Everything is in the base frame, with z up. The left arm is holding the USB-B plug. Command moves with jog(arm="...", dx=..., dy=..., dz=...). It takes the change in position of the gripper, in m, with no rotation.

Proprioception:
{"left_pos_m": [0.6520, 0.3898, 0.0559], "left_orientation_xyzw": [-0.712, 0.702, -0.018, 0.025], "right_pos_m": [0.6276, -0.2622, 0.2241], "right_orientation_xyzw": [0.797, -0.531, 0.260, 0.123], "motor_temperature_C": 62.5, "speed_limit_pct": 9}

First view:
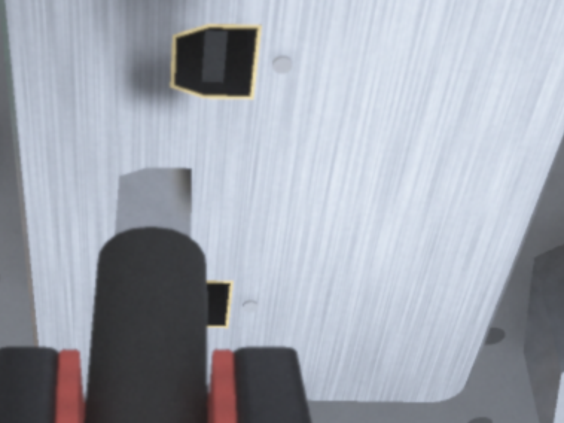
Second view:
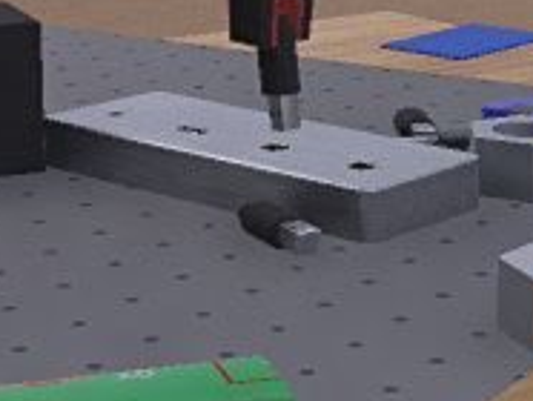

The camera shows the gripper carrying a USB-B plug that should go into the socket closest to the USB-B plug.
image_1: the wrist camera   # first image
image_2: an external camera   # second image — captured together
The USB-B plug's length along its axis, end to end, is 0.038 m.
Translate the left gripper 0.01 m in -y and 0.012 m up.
jog(arm="left", dx=0.0000, dy=-0.0100, dz=0.0120)
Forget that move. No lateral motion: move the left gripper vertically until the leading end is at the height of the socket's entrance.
jog(arm="left", dx=0.0000, dy=0.0000, dz=-0.0089)
